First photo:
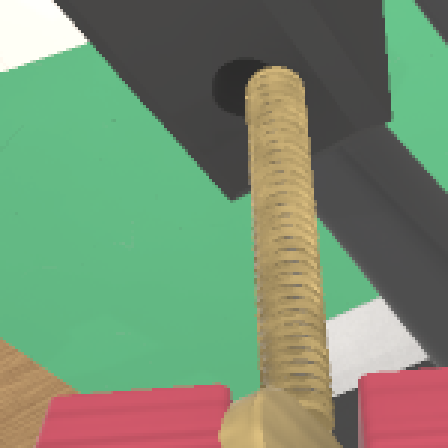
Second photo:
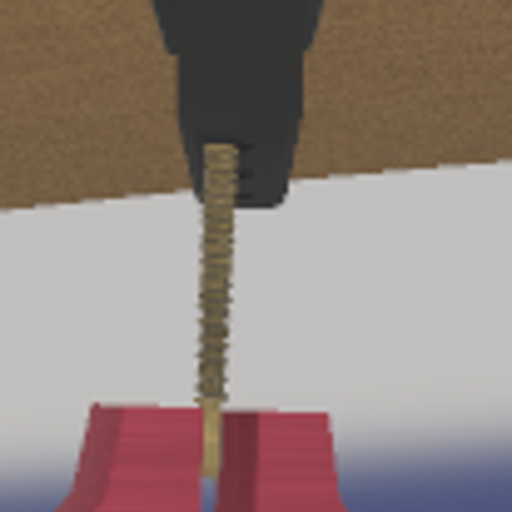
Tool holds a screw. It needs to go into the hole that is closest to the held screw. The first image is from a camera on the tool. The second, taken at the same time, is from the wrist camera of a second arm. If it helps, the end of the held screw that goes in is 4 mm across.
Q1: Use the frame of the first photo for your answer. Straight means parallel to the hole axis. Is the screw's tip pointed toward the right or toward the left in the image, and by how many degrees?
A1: Toward the left, 2.4°

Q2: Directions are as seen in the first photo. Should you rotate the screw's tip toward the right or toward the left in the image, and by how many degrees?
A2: Toward the right, 2.4°

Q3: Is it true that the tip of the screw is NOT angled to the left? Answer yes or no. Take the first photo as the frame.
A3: no

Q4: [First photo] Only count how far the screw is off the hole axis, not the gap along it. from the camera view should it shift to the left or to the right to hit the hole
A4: to the left
